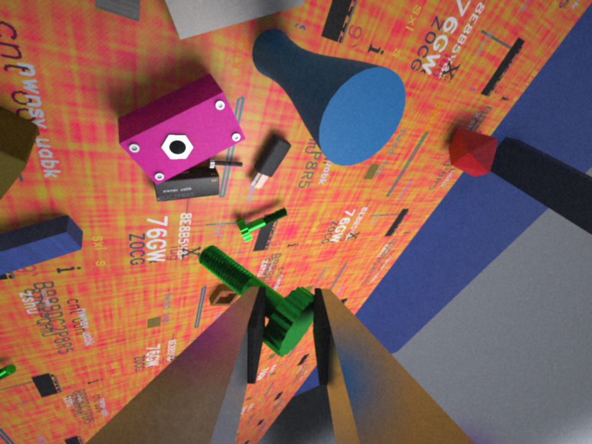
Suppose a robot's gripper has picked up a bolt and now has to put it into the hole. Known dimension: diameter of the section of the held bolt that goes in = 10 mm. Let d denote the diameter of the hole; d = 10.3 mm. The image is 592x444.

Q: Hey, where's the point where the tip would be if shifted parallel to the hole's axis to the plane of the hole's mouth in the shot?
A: (176, 151)

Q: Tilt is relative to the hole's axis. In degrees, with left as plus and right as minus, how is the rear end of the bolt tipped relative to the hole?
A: -26°

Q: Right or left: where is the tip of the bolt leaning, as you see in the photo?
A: left

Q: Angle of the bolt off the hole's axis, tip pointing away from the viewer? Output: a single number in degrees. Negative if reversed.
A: +1

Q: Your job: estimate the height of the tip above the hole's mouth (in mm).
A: 90 mm

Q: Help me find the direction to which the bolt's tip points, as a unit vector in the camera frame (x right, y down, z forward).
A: [-0.78, -0.45, 0.44]

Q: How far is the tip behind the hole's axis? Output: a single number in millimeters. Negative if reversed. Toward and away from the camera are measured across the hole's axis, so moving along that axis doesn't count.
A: +3

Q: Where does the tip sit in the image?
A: (207, 254)

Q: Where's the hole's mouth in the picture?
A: (177, 147)

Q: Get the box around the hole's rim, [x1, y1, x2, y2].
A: [168, 139, 186, 154]
